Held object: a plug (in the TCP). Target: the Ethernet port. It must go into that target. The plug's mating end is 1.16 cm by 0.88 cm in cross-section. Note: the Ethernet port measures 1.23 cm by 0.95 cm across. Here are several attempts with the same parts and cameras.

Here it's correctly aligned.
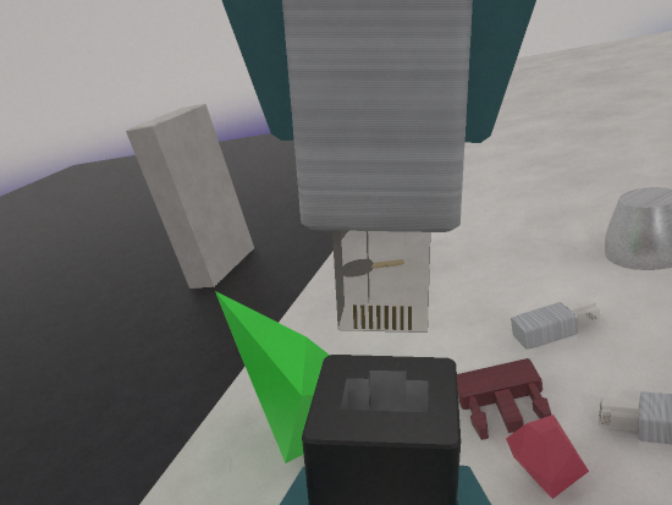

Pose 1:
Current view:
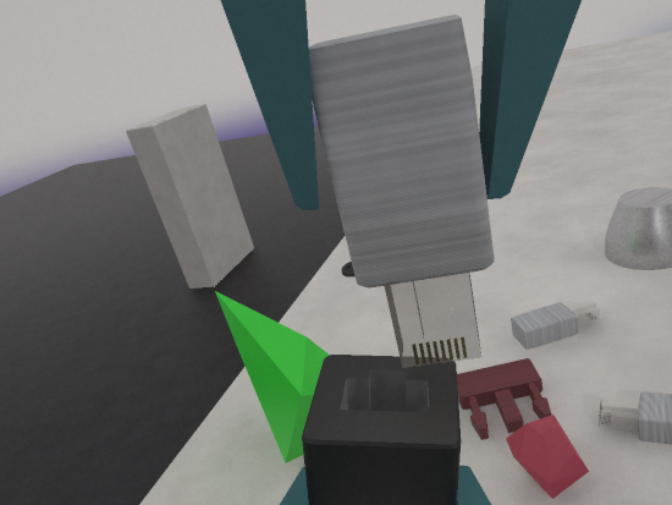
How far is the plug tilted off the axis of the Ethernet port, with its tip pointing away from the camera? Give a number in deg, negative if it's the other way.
-1
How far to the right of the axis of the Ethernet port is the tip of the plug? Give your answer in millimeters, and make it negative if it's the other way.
8
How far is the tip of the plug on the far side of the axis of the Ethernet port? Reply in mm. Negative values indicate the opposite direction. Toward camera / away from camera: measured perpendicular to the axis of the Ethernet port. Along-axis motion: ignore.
6
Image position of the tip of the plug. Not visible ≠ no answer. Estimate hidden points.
(441, 351)

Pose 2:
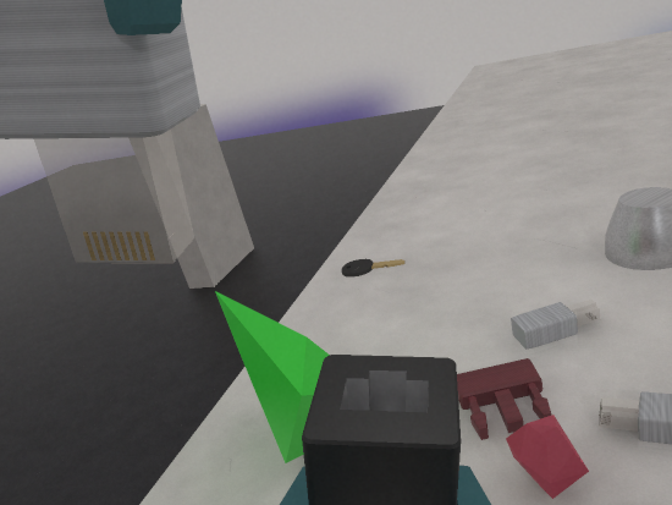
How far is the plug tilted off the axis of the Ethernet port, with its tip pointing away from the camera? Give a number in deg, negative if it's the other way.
1
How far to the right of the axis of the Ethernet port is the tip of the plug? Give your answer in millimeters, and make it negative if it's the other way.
-29
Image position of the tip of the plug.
(137, 251)

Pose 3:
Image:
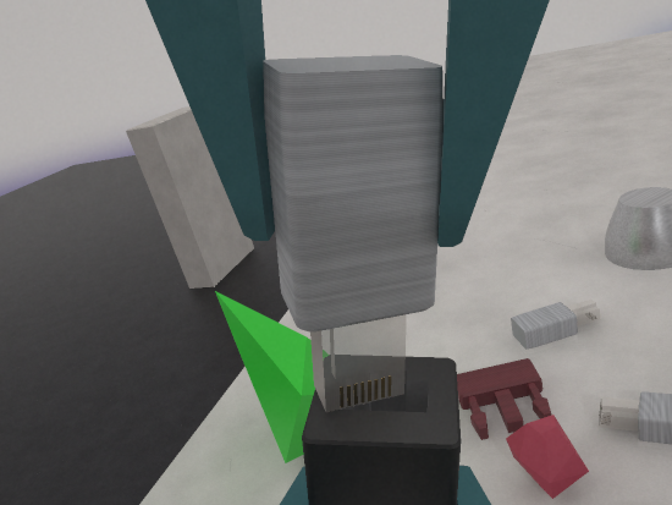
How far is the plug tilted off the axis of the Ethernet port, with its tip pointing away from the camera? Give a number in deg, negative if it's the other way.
0
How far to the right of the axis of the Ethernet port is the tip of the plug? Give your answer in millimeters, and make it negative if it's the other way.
-4
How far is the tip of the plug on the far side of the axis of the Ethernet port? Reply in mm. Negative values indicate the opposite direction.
1
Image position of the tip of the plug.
(358, 390)

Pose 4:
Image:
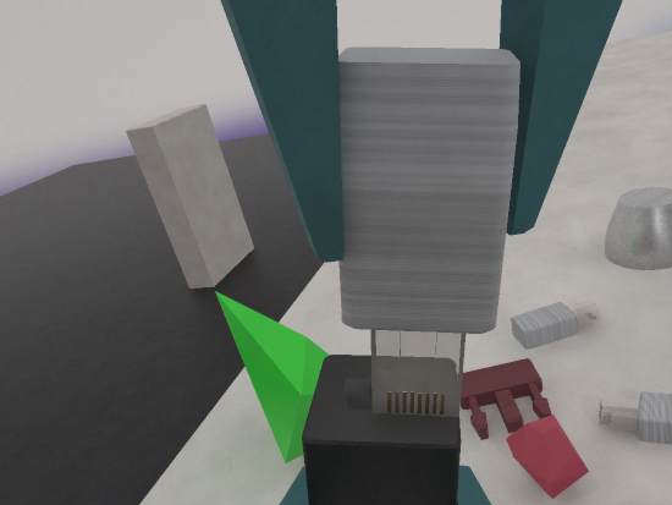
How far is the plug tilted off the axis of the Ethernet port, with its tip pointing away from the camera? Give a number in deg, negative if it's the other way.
1
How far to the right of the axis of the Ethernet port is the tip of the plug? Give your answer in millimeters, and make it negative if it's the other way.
4
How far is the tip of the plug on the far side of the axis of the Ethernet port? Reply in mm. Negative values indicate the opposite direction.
-3
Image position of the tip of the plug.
(416, 400)
